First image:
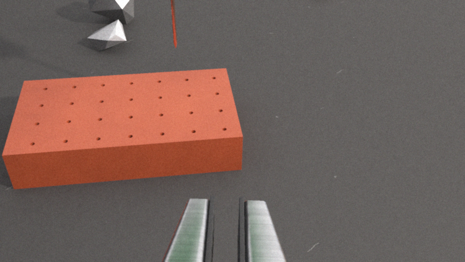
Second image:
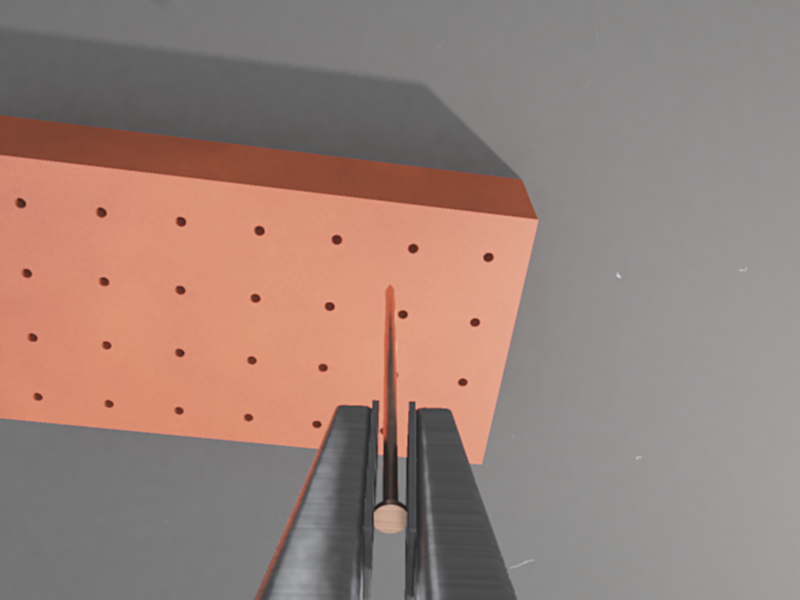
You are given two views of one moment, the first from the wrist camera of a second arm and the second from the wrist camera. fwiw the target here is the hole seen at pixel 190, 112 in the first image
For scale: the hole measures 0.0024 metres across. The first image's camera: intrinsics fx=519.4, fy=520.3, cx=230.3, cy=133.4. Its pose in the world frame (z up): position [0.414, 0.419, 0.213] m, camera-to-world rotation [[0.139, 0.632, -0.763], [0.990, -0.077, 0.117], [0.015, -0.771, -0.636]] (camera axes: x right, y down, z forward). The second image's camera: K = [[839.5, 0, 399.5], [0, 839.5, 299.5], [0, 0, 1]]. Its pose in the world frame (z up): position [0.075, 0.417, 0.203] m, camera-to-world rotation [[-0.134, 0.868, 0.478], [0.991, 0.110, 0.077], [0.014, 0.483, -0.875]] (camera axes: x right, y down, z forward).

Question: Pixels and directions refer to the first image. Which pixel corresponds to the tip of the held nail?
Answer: [175, 48]
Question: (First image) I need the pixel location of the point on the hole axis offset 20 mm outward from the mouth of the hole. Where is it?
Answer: [189, 82]
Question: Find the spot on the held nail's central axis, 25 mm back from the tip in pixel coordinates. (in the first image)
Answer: [172, 7]
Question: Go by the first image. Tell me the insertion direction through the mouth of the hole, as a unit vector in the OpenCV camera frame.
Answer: [-0.02, 0.77, 0.64]
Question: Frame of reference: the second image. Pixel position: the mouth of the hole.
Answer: [393, 375]
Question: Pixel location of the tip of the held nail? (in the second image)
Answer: [390, 285]
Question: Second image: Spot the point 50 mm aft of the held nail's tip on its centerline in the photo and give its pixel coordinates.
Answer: [390, 444]
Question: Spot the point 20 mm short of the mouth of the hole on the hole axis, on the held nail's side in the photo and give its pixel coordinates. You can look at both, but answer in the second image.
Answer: [394, 427]
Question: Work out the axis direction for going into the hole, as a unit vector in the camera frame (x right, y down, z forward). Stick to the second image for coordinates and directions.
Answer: [-0.01, -0.48, 0.88]
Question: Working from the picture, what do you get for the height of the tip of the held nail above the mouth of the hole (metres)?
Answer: 0.021 m
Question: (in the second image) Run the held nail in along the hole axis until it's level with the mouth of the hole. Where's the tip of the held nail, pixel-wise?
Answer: [389, 238]
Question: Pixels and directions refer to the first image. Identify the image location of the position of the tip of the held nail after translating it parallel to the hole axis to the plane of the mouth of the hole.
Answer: [177, 78]
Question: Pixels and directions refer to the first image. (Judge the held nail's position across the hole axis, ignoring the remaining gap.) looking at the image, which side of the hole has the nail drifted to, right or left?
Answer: left
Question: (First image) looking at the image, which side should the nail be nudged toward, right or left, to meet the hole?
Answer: right
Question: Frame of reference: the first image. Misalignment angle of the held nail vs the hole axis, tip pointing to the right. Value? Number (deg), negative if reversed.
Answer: 0
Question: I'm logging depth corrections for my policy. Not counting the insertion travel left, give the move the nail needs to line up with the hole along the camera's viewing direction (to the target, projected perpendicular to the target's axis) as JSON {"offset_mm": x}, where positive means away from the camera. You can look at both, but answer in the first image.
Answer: {"offset_mm": -34}
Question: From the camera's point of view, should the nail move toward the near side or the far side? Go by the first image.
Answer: Toward the near side.
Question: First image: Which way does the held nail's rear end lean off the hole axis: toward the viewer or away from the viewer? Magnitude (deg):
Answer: Away, 1 degree
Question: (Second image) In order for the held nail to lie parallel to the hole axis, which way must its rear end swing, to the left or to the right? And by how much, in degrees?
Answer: 0 degrees
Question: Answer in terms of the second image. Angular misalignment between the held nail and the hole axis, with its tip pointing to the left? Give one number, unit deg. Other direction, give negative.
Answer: 0
